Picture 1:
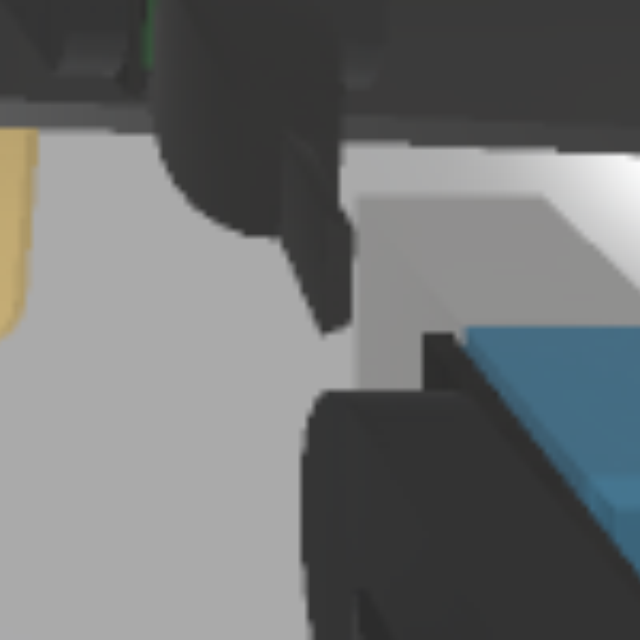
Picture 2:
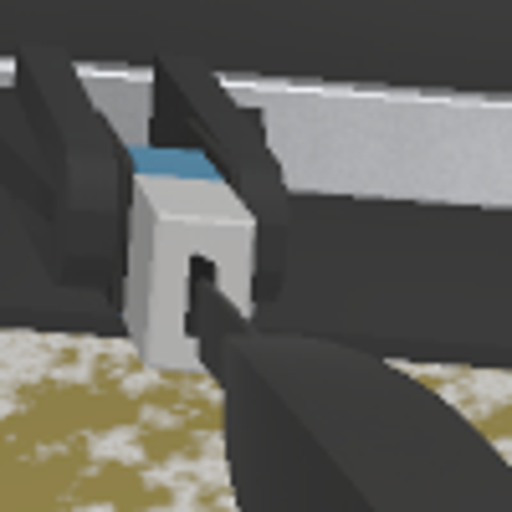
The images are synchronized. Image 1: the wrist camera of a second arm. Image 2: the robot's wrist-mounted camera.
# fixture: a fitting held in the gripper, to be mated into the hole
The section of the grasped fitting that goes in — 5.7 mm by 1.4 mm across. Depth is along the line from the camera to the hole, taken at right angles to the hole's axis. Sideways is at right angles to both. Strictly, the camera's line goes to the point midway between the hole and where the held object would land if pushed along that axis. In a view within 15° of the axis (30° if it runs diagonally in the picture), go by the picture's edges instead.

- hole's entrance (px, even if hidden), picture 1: [444, 336]
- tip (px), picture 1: [338, 277]
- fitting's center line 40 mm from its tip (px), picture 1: [218, 26]
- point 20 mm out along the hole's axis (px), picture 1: [307, 165]
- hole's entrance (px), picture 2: [201, 296]
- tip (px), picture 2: [206, 316]
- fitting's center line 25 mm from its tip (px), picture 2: [334, 469]
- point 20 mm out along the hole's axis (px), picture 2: [257, 395]
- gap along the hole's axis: 0.97 cm
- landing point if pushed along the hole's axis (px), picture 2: [182, 275]
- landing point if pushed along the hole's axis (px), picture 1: [407, 373]
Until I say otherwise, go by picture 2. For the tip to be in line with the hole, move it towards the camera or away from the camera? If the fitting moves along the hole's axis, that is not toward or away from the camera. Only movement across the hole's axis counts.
away
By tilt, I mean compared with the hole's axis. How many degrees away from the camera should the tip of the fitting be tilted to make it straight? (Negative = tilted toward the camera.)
3°
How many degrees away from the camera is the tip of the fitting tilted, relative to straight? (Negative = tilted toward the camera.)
-3°
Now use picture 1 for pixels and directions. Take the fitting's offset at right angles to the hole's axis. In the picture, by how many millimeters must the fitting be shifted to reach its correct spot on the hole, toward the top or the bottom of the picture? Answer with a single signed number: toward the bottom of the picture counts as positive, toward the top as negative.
-1.5 mm
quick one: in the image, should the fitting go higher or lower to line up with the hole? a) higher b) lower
a
